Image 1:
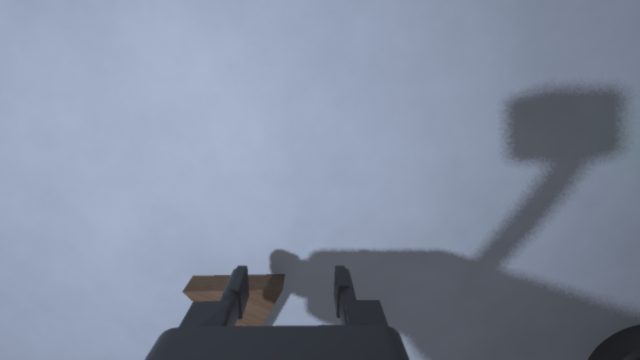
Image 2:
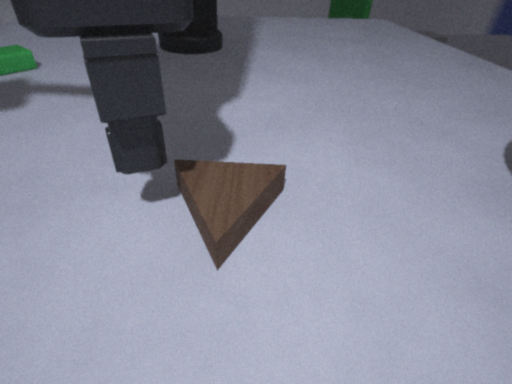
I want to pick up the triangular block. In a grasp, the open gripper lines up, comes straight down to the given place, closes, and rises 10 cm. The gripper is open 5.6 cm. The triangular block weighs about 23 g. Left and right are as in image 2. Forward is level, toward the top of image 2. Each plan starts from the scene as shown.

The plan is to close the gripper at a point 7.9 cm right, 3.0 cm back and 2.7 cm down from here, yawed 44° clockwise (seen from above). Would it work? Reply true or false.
false

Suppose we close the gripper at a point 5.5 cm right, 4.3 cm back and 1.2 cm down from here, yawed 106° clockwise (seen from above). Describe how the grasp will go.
A finger catches its edge, and pushes it aside.

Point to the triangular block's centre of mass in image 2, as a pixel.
(226, 197)
